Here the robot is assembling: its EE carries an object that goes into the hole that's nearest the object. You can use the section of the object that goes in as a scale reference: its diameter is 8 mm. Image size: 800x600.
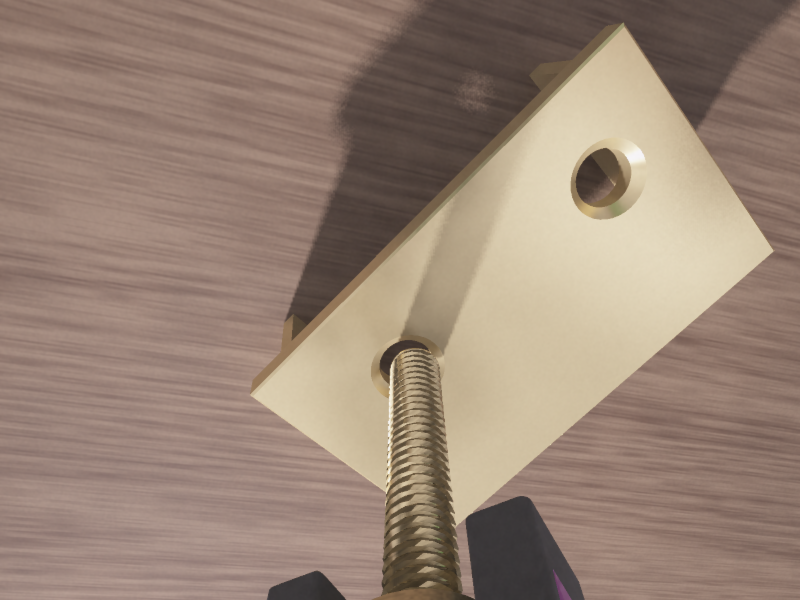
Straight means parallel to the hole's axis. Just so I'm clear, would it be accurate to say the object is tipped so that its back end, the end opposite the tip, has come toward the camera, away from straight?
No
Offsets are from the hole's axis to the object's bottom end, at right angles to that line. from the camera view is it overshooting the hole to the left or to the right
to the right
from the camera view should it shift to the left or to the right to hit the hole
to the left
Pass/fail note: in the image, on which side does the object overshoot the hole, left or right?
Right
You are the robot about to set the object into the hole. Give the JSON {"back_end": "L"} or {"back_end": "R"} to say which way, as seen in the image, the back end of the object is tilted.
{"back_end": "L"}
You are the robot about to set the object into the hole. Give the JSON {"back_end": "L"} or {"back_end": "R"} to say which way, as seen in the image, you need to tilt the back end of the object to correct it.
{"back_end": "R"}
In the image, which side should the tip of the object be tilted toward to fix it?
Left
